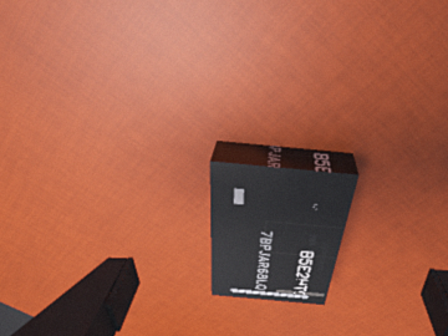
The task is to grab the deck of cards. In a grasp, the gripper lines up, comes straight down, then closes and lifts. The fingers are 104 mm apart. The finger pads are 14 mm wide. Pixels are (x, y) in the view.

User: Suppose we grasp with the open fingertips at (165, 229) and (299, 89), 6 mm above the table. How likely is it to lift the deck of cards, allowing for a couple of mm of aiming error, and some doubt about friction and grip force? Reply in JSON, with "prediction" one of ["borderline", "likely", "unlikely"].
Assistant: {"prediction": "unlikely"}
